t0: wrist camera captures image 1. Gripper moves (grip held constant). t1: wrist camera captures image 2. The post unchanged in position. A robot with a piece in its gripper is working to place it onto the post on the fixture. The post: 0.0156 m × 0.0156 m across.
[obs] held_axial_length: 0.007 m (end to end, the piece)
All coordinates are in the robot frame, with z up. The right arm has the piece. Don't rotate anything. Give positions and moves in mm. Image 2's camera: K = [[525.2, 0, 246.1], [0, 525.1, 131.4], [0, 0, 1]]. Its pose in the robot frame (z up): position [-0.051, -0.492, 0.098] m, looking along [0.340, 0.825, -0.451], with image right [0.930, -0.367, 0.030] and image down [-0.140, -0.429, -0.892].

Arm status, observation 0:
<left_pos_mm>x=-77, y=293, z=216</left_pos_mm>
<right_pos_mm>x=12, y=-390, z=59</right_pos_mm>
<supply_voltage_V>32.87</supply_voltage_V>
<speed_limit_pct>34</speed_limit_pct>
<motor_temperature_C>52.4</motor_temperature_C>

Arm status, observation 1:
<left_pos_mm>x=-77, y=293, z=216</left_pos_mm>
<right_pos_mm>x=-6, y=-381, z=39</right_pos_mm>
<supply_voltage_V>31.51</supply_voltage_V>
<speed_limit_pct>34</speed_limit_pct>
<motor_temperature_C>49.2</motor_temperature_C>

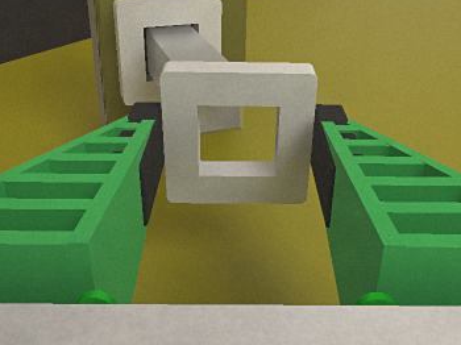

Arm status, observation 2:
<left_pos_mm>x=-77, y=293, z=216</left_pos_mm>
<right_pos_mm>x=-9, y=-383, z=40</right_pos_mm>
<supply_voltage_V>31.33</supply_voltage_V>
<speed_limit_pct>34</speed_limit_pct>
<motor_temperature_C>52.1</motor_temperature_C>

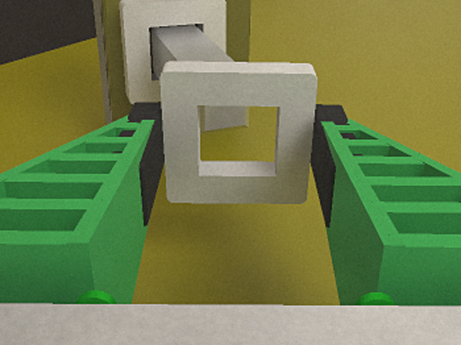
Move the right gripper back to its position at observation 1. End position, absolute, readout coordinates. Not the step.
x=-6, y=-381, z=39
